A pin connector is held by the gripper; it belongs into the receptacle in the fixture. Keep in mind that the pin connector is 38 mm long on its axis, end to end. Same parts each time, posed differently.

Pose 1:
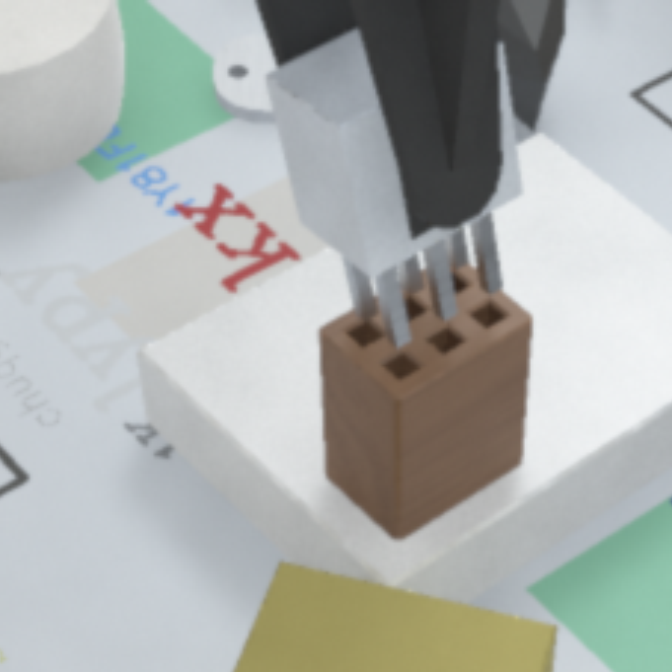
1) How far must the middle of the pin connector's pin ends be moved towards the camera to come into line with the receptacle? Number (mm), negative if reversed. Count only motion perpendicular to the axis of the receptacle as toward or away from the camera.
0.2
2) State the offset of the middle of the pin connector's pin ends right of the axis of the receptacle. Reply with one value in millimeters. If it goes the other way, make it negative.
0.3
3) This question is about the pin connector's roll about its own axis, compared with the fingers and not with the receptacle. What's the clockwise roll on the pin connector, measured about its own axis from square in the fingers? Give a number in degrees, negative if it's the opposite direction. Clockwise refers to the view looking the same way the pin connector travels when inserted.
5
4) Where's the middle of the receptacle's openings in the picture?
(426, 322)
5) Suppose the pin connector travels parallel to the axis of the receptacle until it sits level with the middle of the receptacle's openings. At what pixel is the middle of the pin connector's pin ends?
(429, 321)

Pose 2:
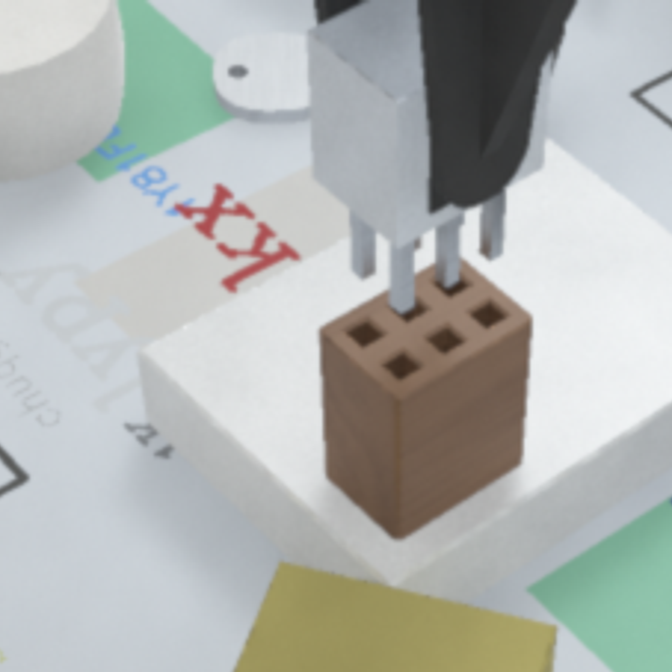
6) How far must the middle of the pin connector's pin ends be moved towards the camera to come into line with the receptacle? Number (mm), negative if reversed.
0.0
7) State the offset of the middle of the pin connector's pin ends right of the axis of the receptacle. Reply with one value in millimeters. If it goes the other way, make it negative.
0.0
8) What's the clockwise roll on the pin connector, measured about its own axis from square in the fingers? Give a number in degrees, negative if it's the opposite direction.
0
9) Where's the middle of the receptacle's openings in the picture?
(426, 322)
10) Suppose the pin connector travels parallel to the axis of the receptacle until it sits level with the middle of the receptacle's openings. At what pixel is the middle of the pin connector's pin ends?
(426, 322)

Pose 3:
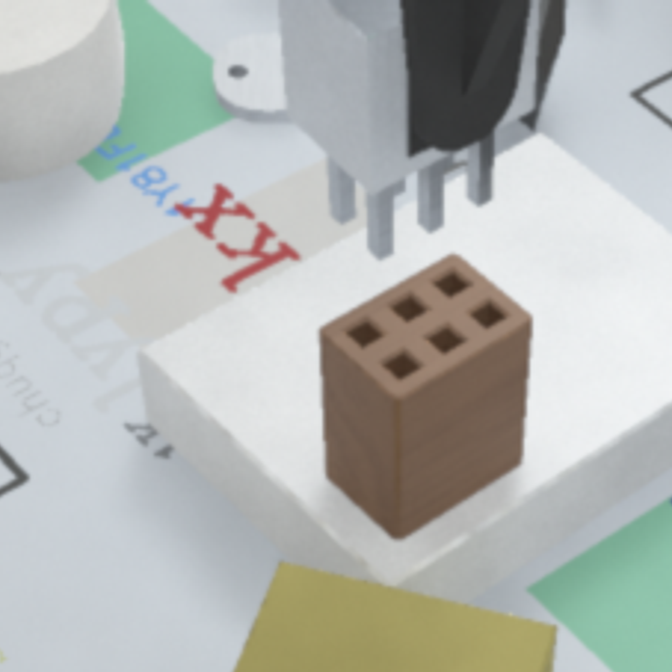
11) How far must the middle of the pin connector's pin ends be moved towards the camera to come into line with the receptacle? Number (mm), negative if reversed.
-5.9
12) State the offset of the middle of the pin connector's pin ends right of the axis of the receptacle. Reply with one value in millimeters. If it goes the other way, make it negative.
-2.2
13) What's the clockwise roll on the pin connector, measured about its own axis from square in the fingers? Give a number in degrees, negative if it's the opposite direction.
0
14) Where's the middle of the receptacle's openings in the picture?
(426, 322)
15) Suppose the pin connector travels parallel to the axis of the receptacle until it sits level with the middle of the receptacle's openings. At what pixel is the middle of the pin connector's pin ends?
(410, 352)

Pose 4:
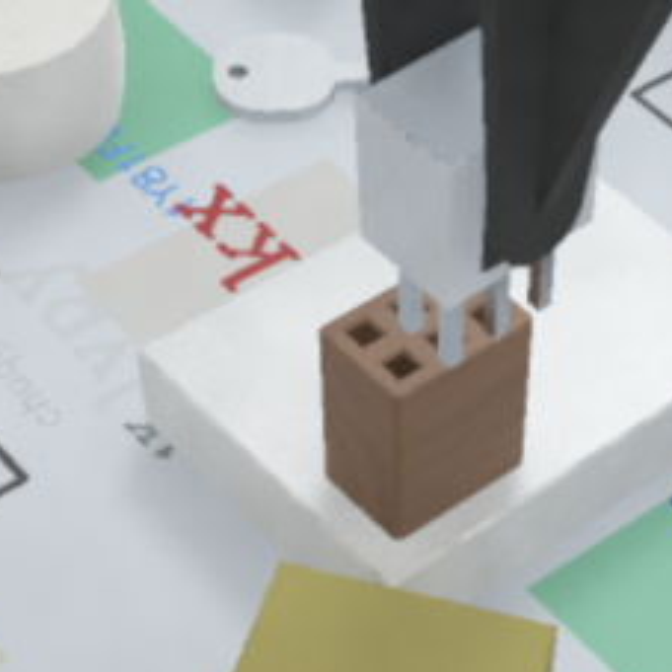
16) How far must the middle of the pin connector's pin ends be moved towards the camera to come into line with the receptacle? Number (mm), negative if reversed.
-8.2
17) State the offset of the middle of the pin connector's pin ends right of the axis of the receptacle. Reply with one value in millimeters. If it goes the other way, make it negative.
6.7
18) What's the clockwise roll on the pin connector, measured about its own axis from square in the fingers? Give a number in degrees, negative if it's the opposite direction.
0
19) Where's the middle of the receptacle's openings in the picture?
(426, 322)
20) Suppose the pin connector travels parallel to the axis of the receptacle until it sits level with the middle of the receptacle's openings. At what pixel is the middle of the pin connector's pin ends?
(473, 366)

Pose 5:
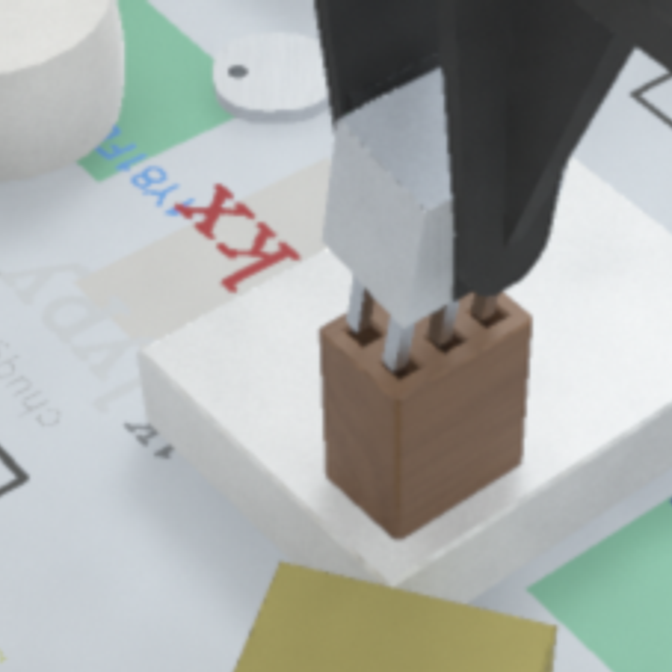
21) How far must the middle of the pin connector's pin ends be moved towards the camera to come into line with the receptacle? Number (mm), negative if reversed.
-1.7
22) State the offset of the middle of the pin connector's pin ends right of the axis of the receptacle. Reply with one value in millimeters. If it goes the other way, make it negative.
-0.8
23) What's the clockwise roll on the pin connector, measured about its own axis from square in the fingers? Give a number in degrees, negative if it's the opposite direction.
0
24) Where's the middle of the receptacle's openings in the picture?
(426, 322)
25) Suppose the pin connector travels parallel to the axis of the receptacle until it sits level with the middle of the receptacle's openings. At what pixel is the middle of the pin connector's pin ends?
(420, 330)
